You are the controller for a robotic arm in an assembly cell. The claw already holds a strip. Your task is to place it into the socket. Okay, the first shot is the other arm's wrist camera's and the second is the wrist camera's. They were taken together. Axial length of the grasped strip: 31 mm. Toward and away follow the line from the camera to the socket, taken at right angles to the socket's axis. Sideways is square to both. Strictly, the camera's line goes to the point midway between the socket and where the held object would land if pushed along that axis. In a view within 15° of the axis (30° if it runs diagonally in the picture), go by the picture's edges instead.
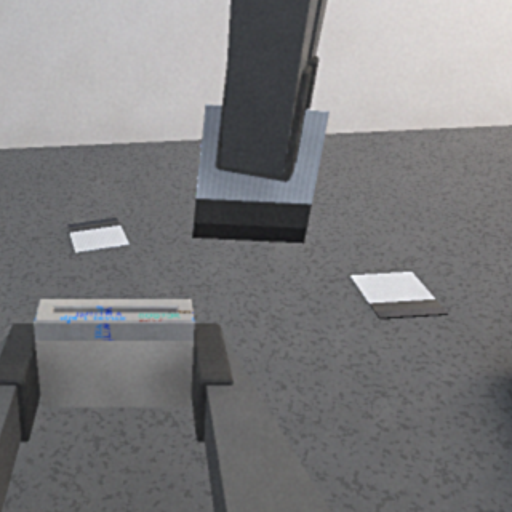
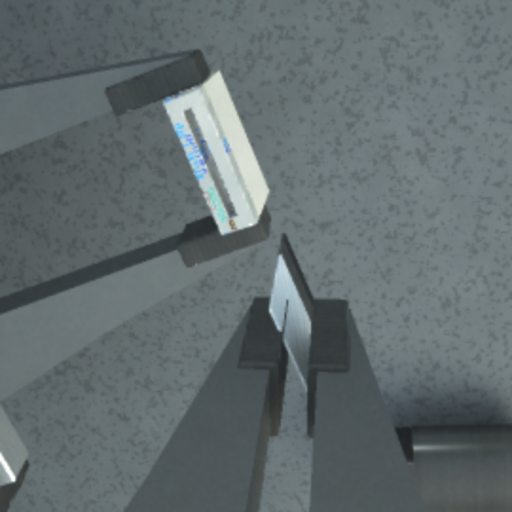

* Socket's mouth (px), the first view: (114, 309)
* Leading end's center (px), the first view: (248, 240)
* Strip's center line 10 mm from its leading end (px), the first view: (253, 200)
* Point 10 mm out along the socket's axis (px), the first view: (113, 270)
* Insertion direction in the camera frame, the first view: [0.00, 0.90, 0.44]
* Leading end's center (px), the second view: (305, 283)
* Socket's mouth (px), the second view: (210, 164)
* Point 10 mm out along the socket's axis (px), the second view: (201, 178)
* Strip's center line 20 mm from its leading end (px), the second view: (300, 333)
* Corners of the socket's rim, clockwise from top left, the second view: (182, 111), (190, 108), (237, 215), (229, 218)
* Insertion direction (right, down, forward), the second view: [0.08, -0.33, 0.94]
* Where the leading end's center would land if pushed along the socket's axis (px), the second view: (308, 263)
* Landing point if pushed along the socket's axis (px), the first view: (244, 279)
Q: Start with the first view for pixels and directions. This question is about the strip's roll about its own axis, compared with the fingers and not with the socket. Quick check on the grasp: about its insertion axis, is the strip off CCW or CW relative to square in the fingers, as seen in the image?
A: CCW
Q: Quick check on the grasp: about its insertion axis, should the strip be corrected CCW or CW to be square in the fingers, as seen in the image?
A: CW
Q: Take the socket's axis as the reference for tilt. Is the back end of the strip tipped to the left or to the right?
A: right
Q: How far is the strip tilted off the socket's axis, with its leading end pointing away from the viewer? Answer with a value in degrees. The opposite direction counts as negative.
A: -0.6
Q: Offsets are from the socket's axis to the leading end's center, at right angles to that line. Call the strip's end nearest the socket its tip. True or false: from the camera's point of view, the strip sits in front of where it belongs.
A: False
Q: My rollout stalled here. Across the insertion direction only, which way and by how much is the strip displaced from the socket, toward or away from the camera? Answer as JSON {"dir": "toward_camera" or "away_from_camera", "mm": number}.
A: {"dir": "away_from_camera", "mm": 14.8}
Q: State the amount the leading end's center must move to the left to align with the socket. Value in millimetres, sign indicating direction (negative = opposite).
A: 29.4
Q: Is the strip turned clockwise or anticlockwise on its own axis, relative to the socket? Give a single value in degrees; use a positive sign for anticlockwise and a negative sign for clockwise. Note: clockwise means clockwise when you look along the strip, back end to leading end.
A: 0.1
